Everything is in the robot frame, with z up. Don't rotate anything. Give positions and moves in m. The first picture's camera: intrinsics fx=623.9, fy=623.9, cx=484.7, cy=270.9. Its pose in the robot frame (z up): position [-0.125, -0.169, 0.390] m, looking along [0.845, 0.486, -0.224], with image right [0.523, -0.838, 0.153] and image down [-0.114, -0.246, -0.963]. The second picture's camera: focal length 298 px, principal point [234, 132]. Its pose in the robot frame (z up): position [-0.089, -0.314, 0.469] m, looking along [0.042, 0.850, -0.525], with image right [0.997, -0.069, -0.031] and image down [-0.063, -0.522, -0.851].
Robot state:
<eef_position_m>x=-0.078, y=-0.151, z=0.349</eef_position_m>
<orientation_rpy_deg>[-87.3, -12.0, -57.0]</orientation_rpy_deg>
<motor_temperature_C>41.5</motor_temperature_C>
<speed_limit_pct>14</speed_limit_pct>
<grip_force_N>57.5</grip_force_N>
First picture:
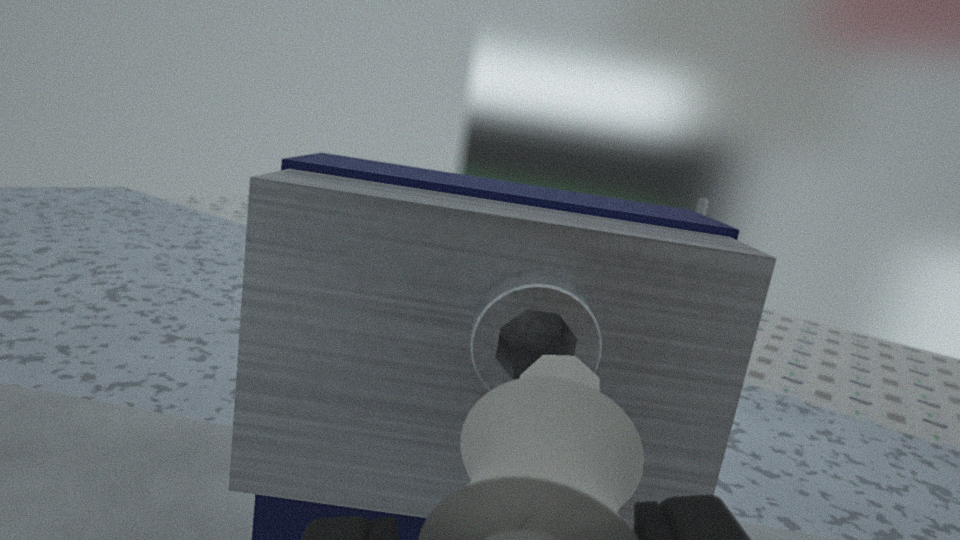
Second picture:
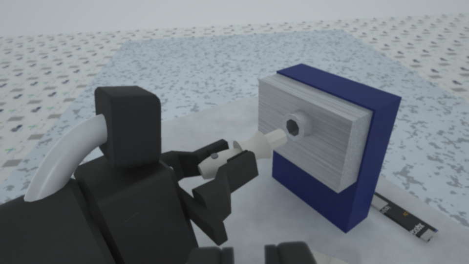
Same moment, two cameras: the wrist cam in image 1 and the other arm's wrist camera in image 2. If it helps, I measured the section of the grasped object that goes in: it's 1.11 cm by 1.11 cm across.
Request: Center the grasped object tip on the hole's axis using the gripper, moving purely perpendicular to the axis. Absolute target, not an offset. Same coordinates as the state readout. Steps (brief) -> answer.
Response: Now at x=-0.078, y=-0.151, z=0.349
Move by x=-0.001, y=0.002, z=0.001
x: -0.078 - 0.001 = -0.079
y: -0.151 + 0.002 = -0.149
z: 0.349 + 0.001 = 0.350
Answer: x=-0.079, y=-0.149, z=0.350
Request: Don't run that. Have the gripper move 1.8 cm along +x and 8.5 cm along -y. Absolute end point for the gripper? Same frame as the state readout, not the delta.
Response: x=-0.060, y=-0.236, z=0.349
